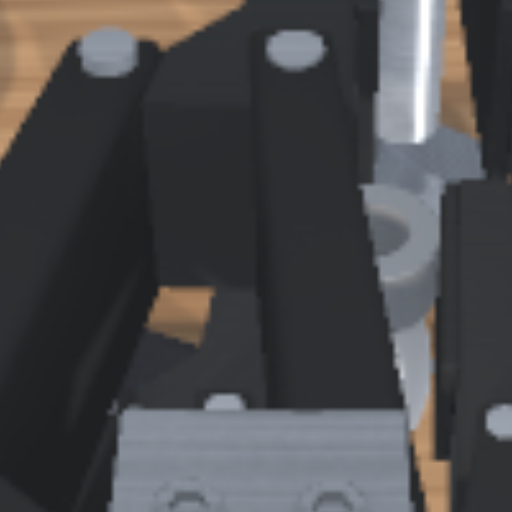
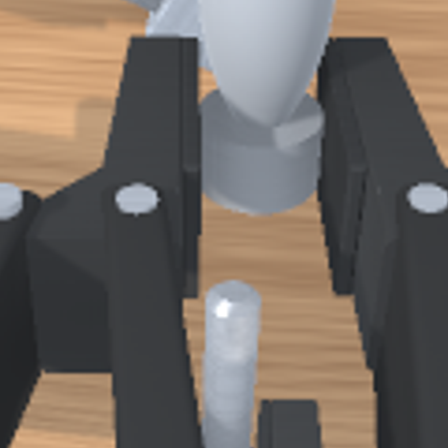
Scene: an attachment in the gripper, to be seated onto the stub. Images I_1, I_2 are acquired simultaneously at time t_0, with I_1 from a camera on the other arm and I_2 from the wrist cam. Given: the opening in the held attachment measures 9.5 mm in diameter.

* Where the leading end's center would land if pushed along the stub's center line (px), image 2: (251, 283)
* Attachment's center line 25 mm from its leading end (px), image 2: (265, 29)
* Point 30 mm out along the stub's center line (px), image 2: (241, 134)
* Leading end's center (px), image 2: (257, 178)
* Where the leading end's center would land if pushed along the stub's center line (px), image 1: (380, 117)
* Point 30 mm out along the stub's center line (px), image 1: (393, 286)
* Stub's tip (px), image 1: (402, 129)

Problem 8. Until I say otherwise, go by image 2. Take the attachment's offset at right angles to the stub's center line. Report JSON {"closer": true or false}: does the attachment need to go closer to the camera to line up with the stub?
{"closer": true}

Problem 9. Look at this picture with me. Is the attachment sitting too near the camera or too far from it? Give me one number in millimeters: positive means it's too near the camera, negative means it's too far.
-2.2 mm
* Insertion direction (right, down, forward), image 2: [-0.01, 0.88, 0.48]
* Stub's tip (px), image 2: (233, 291)
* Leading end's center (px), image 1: (375, 230)
